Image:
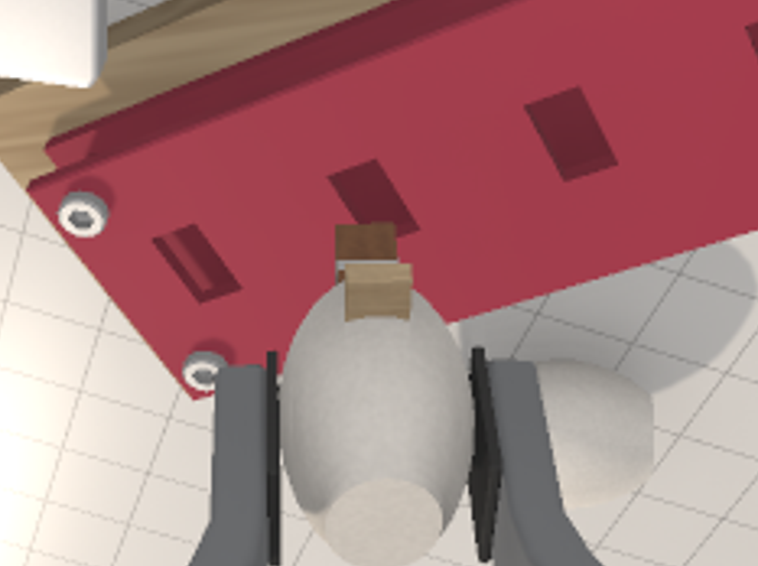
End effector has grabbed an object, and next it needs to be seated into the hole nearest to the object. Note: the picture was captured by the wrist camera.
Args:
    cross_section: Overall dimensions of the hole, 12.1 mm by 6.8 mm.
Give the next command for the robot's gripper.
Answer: Swing the object's back end 8° left and 2° towards the camera, pivoting on its tip. Turn it 29° counterclockwise, as seen from its back end. Move the object 7.6 mm away from the camera. Then slide it straight in.
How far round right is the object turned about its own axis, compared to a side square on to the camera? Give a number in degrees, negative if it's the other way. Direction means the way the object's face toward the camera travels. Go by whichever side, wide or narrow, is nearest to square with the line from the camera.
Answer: 4
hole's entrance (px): (374, 203)
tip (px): (363, 261)
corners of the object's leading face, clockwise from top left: (336, 224), (392, 223), (388, 296), (335, 297)
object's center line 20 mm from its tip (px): (374, 409)
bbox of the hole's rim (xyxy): [326, 158, 421, 246]
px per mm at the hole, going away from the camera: 6.4
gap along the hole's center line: 19.0 mm
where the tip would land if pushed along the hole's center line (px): (376, 153)
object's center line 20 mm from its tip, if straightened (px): (346, 402)
